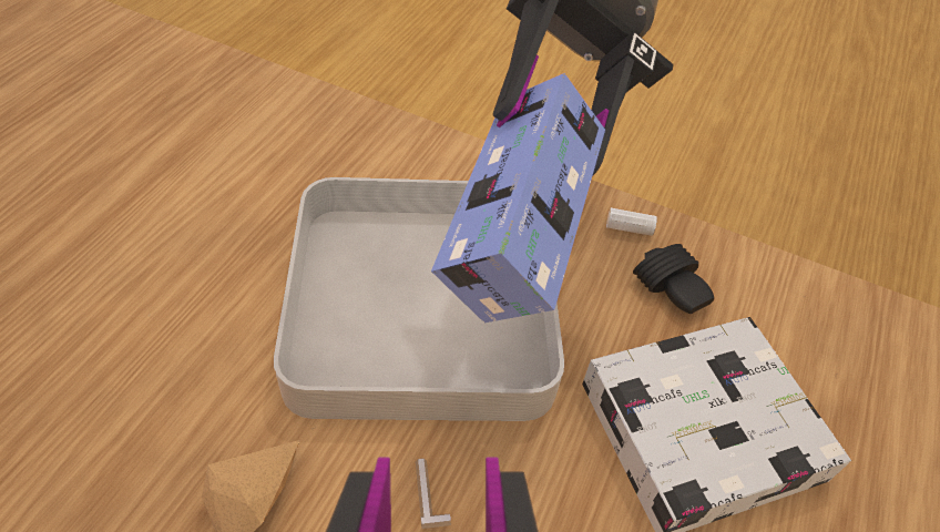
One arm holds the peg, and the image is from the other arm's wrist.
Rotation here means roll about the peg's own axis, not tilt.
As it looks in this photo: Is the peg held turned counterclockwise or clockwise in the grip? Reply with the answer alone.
Clockwise

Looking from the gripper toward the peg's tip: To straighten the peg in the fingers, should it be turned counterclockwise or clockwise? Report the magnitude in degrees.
17° clockwise
